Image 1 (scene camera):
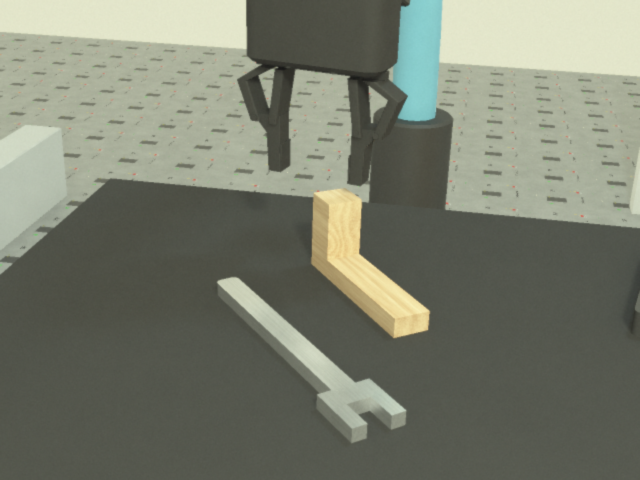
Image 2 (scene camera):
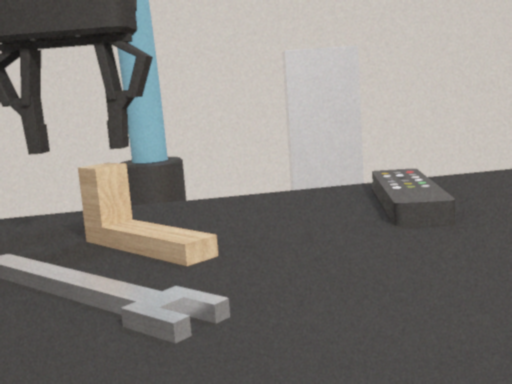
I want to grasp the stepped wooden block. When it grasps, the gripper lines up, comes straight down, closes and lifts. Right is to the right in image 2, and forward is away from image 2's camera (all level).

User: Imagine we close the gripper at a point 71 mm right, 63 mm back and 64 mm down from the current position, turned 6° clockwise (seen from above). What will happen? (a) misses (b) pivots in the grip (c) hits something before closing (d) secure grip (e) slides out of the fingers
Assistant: c
